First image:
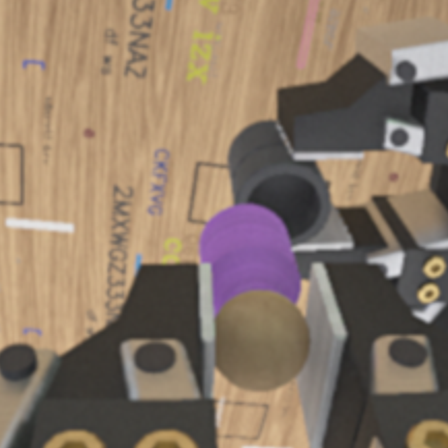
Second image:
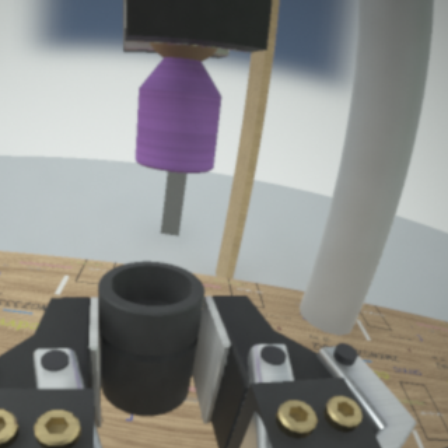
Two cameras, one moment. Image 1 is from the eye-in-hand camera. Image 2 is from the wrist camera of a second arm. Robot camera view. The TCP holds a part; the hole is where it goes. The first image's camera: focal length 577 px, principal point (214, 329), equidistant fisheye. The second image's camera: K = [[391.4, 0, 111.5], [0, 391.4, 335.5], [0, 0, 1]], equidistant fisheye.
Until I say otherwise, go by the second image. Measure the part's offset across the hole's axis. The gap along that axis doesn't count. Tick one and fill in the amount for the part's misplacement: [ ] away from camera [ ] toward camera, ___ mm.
Away from camera, 12 mm

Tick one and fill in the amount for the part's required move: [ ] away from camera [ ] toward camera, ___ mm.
Toward camera, 12 mm

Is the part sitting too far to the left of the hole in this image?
No

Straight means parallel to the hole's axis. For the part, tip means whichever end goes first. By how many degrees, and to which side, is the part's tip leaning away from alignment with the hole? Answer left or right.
2 degrees, left

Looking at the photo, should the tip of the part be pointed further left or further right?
It should be pointed further right.
